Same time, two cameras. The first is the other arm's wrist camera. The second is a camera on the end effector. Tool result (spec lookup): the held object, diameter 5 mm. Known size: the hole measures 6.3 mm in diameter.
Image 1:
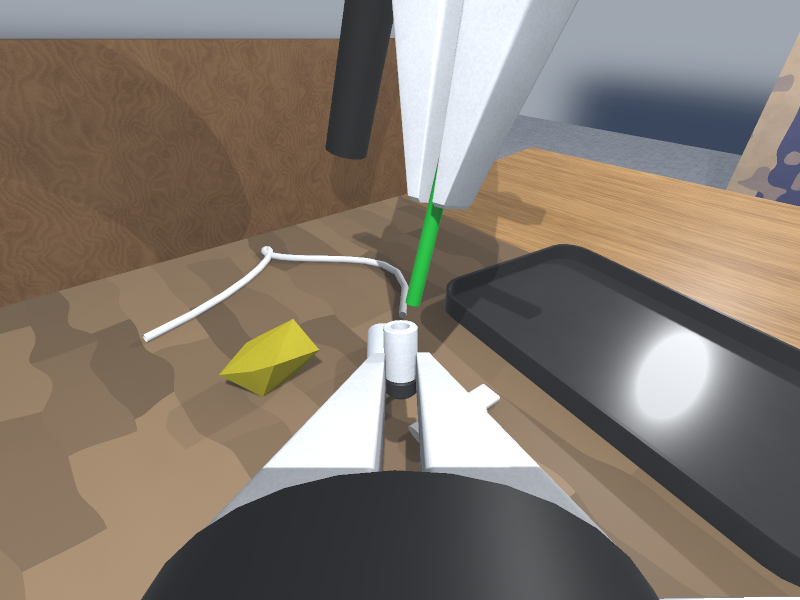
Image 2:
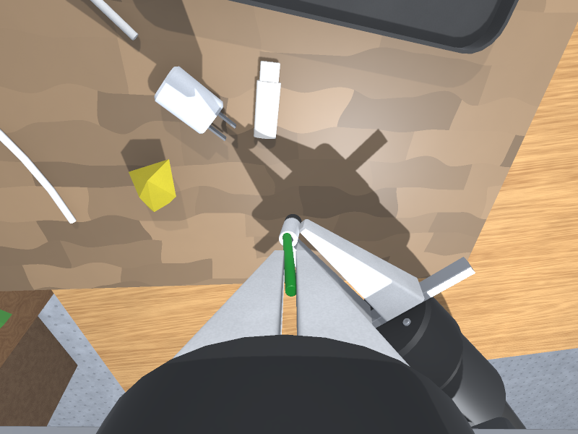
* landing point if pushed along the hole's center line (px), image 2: (288, 231)
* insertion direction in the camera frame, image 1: [0.01, 0.95, 0.31]
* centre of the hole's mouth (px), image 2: (288, 239)
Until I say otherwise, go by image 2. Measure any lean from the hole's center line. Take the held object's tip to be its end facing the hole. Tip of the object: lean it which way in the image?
Right
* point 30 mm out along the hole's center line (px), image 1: (398, 236)
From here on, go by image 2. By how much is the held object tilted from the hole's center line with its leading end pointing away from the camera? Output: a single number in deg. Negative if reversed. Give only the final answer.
10.1
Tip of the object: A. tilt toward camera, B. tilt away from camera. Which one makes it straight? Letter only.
A
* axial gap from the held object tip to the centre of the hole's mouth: 6.3 mm
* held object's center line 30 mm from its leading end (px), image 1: (433, 216)
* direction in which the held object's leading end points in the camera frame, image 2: [-0.04, -0.30, 0.95]
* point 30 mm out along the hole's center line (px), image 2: (279, 269)
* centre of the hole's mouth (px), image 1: (400, 326)
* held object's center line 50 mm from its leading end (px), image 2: (290, 281)
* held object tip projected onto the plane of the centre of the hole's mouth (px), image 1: (412, 321)
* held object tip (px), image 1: (412, 304)
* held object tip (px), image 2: (286, 236)
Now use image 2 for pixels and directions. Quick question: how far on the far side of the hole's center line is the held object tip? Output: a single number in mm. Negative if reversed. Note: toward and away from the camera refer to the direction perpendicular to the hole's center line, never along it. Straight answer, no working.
-5.5
